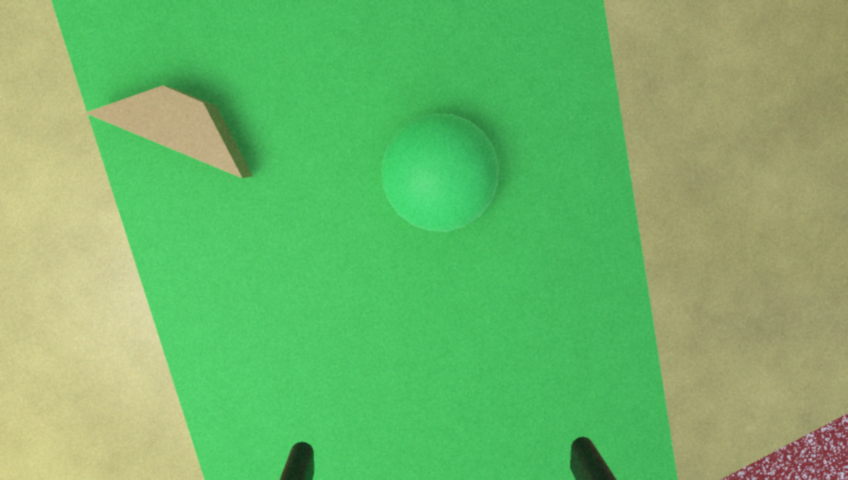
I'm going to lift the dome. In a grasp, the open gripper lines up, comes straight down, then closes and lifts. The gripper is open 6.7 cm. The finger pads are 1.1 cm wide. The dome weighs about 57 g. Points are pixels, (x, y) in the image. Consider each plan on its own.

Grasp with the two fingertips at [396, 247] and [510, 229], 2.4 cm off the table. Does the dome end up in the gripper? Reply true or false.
false

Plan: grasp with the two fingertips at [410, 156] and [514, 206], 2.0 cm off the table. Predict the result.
A finger hits the dome on the way in.
